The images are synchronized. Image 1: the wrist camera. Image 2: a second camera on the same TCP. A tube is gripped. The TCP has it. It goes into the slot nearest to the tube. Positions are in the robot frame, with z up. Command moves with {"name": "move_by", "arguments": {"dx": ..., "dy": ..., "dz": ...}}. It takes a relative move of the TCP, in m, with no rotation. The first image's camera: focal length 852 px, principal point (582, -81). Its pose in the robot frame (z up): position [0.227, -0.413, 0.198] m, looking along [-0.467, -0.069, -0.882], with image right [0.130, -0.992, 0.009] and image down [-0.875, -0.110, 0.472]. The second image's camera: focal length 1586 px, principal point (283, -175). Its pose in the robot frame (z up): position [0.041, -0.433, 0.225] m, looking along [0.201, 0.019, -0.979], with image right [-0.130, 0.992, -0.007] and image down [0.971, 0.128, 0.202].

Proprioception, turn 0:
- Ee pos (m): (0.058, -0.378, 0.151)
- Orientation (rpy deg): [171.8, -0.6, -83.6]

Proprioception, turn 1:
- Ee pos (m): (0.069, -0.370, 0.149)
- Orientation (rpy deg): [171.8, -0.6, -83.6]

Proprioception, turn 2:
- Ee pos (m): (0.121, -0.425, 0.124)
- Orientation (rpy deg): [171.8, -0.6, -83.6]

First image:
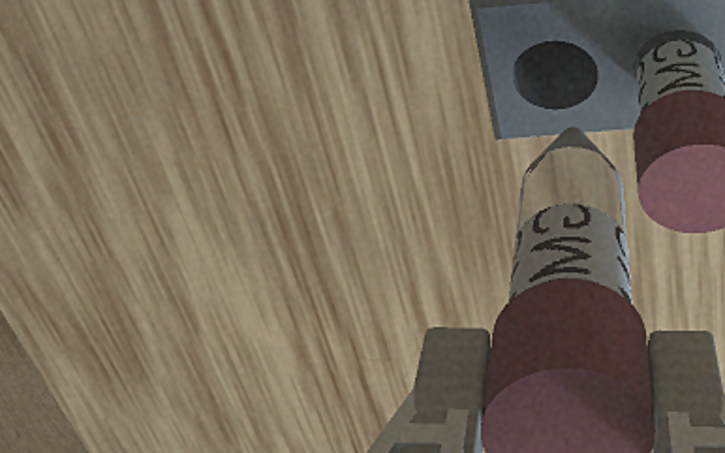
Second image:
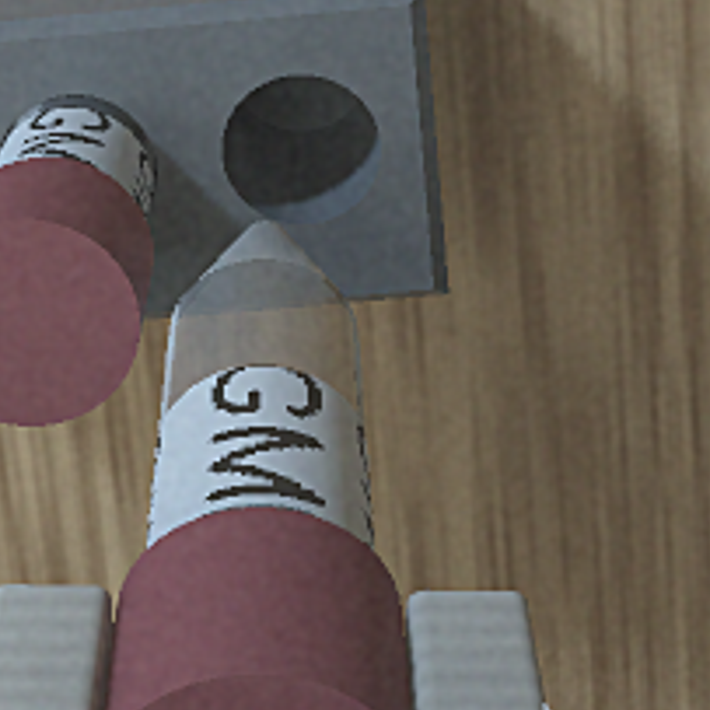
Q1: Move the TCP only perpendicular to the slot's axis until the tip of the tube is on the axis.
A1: {"name": "move_by", "arguments": {"dx": -0.002, "dy": 0.004, "dz": 0.000}}
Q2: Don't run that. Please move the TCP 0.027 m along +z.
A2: {"name": "move_by", "arguments": {"dx": 0.000, "dy": 0.000, "dz": 0.027}}
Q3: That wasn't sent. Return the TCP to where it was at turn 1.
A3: {"name": "move_by", "arguments": {"dx": -0.052, "dy": 0.055, "dz": 0.025}}
